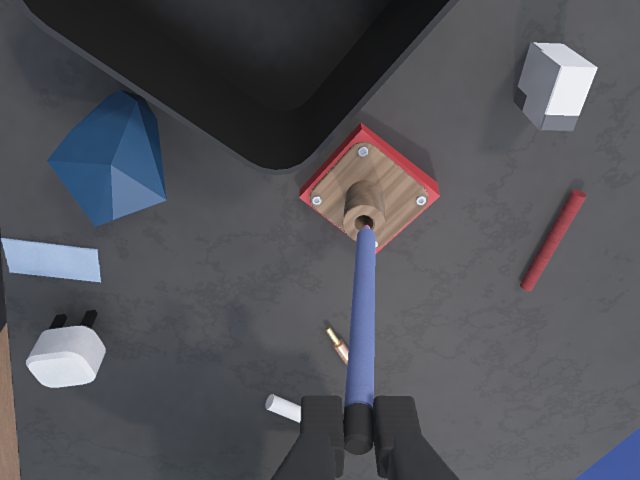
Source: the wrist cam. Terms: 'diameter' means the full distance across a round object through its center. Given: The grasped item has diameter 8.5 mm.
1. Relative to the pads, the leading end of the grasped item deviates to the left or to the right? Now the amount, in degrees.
Right, 6°

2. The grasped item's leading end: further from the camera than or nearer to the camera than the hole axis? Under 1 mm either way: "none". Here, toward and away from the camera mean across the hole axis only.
Nearer

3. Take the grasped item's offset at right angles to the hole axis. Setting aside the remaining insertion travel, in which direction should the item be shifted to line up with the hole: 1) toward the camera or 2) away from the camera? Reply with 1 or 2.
2

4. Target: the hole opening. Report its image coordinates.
(363, 224)

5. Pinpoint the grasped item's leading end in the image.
(366, 224)

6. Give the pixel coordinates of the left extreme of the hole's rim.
(354, 223)

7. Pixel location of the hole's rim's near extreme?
(364, 215)

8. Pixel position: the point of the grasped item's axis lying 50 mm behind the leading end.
(364, 287)

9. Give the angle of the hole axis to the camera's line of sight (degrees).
29°

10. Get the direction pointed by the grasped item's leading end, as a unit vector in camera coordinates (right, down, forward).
[0.10, -0.52, 0.85]

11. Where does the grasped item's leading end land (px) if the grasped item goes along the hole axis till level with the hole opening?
(367, 216)

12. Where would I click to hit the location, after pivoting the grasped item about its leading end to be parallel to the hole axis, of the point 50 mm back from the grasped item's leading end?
(364, 287)
